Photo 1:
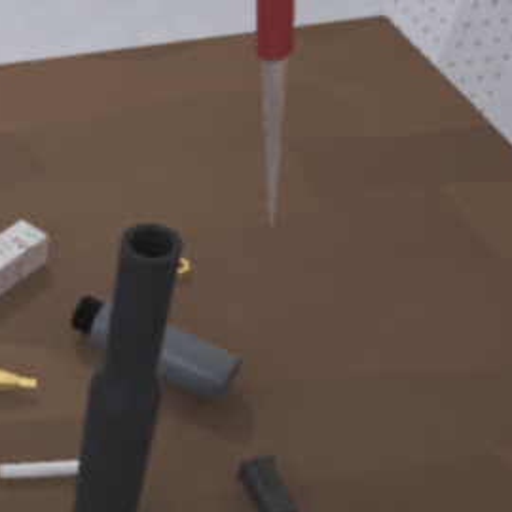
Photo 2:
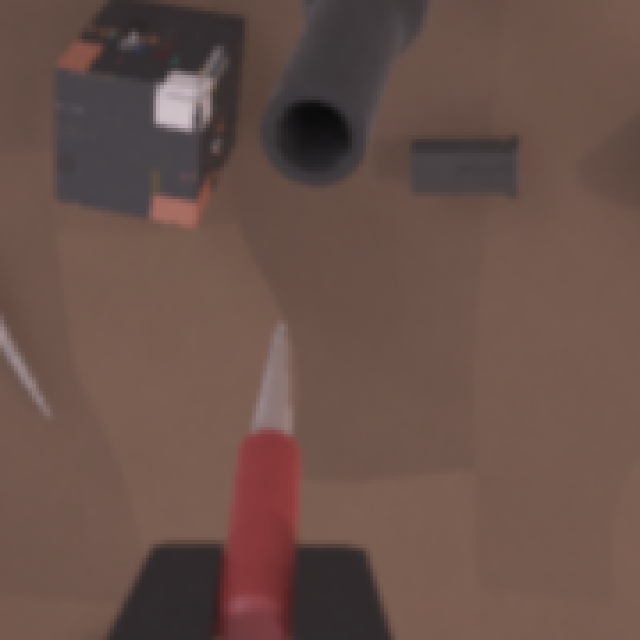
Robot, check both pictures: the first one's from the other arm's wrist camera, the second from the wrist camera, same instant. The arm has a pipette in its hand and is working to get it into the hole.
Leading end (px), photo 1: (271, 224)
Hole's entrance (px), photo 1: (151, 243)
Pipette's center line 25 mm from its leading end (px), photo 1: (273, 129)
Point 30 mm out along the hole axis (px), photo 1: (170, 136)
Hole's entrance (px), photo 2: (313, 136)
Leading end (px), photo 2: (281, 325)
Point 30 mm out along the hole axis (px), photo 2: (273, 238)
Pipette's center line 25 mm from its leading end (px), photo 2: (274, 395)
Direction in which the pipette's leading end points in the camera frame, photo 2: [0.02, -0.46, 0.89]
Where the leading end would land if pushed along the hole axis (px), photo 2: (287, 307)
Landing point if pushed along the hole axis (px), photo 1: (267, 241)
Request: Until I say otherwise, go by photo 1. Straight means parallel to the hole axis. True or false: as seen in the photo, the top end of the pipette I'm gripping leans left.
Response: True
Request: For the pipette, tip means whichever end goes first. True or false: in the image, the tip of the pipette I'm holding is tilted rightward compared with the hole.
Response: True
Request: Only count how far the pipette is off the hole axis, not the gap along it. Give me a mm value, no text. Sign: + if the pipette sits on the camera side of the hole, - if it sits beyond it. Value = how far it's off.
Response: -8.8
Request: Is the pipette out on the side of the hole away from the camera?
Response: Yes
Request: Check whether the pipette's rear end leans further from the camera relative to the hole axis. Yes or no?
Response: Yes
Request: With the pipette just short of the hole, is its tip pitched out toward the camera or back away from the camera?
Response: Out toward the camera
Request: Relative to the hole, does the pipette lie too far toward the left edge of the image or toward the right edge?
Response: It lies too far toward the right edge.
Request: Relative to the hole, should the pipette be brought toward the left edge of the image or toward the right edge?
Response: It should be brought toward the left edge.
